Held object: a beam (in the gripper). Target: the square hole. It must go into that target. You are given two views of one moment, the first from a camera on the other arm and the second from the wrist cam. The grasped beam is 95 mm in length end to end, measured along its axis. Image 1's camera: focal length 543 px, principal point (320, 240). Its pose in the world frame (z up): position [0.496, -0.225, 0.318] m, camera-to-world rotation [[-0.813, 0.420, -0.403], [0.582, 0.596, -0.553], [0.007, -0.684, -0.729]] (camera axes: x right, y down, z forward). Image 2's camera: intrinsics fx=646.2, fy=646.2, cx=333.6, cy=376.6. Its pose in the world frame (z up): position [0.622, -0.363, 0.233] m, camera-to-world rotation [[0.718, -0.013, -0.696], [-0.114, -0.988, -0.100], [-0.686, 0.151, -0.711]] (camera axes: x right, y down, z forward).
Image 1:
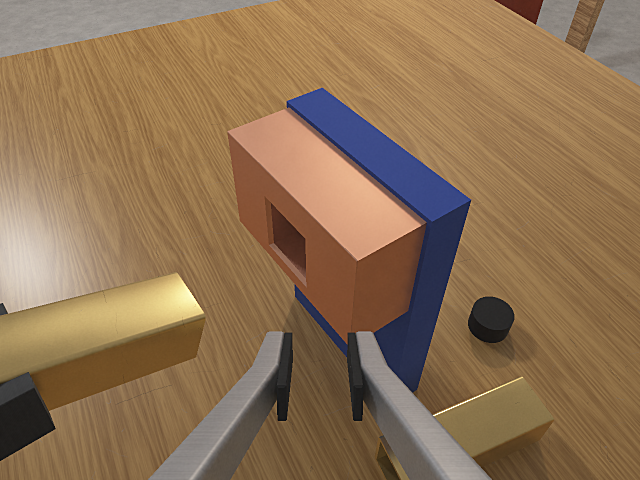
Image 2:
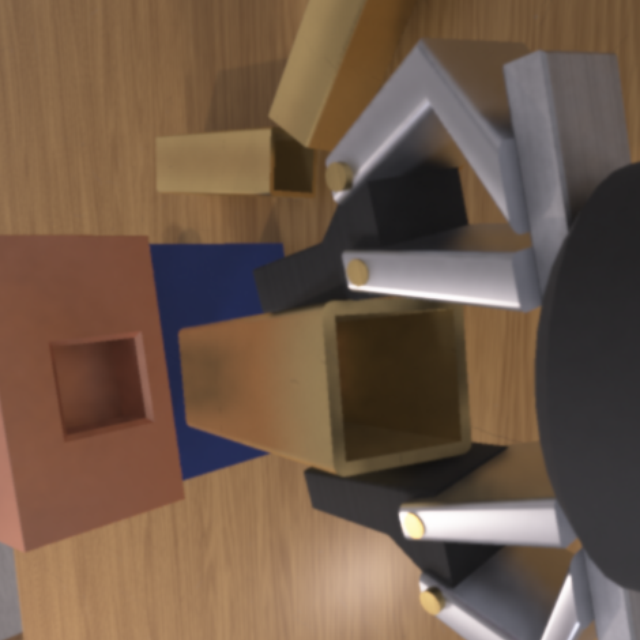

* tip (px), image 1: (185, 315)
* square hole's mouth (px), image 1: (285, 242)
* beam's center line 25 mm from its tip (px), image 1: (132, 331)
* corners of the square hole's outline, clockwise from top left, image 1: (266, 201), (302, 239), (303, 282), (270, 244)
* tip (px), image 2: (230, 373)
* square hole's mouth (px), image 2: (104, 384)
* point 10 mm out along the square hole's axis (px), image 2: (118, 384)
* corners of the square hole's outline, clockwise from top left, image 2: (55, 346), (137, 337), (149, 418), (69, 435)
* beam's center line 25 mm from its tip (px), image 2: (259, 375)
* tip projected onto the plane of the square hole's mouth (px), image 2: (138, 376)
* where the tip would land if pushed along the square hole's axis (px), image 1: (287, 261)
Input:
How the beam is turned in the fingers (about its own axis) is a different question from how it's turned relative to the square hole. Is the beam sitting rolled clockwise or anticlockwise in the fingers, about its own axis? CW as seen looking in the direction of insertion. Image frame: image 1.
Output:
clockwise
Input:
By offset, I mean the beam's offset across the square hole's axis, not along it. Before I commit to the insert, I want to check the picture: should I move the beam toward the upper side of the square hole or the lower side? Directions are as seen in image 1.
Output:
Move it toward the upper side in the picture.
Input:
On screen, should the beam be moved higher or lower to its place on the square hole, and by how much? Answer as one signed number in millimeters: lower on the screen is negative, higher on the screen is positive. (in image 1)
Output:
+9.0 mm
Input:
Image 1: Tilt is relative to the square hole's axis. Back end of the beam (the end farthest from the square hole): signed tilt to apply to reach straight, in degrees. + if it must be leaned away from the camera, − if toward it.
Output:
15.1°
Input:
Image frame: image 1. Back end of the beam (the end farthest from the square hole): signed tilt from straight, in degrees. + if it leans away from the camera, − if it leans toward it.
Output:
-15.1°
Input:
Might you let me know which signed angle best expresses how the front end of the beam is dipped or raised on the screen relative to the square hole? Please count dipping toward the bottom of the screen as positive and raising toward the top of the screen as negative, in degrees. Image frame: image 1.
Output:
+10.3°
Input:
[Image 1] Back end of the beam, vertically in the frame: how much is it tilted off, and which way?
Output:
10.3°, up
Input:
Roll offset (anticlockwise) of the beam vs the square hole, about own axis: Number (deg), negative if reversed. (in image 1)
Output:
-3.1
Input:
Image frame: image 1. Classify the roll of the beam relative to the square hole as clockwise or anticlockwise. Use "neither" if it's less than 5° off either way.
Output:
neither
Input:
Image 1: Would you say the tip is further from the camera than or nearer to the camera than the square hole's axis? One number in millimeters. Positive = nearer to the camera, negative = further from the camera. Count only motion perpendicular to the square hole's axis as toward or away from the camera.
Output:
-10.1
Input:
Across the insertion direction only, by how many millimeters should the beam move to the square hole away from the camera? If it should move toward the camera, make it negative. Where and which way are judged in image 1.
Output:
-10.1 mm
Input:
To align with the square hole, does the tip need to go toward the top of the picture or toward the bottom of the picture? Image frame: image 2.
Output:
down
